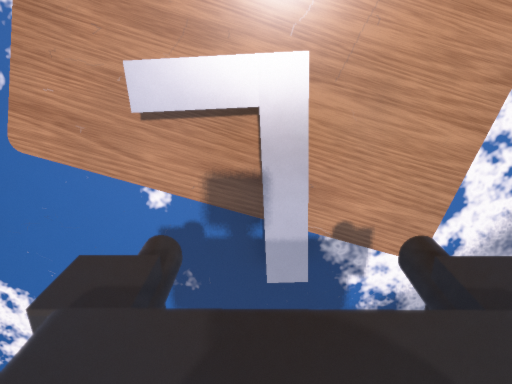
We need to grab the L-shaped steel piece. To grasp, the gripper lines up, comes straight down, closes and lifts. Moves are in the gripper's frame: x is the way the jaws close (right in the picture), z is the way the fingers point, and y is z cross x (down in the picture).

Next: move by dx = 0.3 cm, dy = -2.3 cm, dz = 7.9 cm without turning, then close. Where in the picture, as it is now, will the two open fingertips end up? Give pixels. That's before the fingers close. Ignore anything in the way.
(215, 146) and (354, 145)

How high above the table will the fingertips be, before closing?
1.0 cm

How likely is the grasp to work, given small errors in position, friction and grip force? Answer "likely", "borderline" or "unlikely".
likely

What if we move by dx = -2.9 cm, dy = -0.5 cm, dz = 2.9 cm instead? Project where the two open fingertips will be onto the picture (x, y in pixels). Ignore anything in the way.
(131, 208) and (307, 208)

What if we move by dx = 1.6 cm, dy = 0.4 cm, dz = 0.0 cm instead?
(226, 262) and (439, 262)

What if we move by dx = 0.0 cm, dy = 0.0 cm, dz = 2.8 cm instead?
(196, 220) and (373, 220)

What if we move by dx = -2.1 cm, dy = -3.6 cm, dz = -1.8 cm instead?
(83, 171) and (362, 171)

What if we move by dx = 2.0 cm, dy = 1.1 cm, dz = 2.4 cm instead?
(242, 246) and (419, 246)

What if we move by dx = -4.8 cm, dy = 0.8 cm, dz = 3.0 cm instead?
(96, 233) and (265, 234)

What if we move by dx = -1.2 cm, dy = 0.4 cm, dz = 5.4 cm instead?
(184, 206) and (334, 206)
